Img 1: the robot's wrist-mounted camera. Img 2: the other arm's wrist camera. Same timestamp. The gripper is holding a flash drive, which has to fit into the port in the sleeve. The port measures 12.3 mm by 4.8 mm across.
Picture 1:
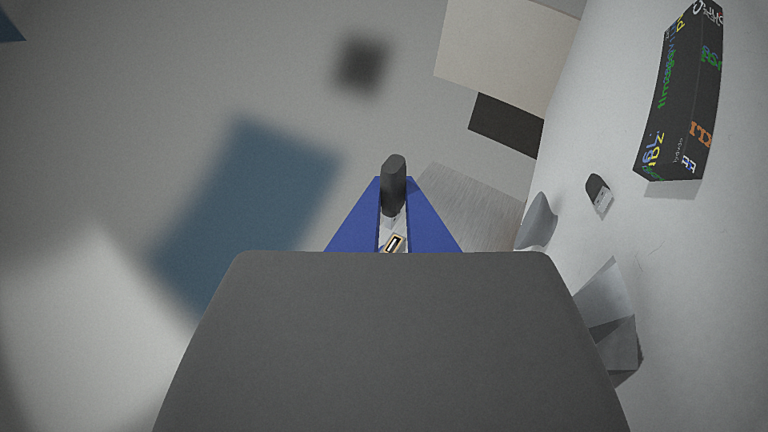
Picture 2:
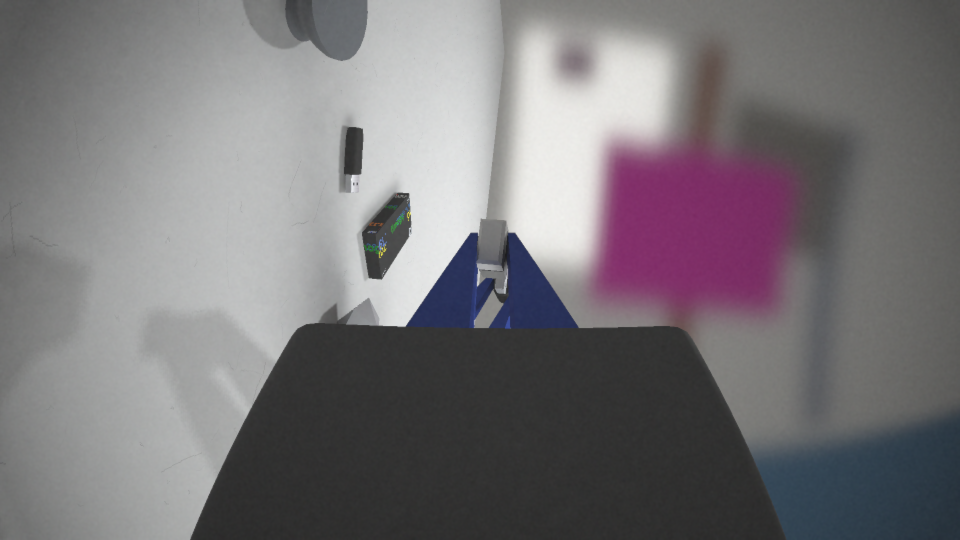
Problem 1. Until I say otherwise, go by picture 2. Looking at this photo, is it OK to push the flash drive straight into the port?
Not yet. Shift the flash drive 1 mm right and 1 mm away from the camera. Then push it straight in.

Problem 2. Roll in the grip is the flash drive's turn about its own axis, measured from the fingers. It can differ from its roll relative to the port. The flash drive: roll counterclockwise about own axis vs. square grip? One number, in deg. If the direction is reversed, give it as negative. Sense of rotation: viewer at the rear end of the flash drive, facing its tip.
-29
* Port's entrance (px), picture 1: [393, 244]
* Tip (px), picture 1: [393, 220]
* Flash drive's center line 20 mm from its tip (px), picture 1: [393, 196]
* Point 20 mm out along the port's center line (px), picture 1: [393, 226]
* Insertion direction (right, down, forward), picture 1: [0.01, 0.58, 0.82]
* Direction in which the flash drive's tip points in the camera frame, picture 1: [0.01, 0.58, 0.82]
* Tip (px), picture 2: [500, 276]
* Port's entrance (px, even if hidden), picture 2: [496, 258]
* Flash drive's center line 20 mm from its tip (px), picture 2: [503, 285]
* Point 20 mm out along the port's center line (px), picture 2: [500, 270]
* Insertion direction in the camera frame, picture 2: [-0.12, -0.24, -0.96]
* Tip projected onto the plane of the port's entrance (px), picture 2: [494, 261]
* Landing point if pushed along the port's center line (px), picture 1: [393, 246]
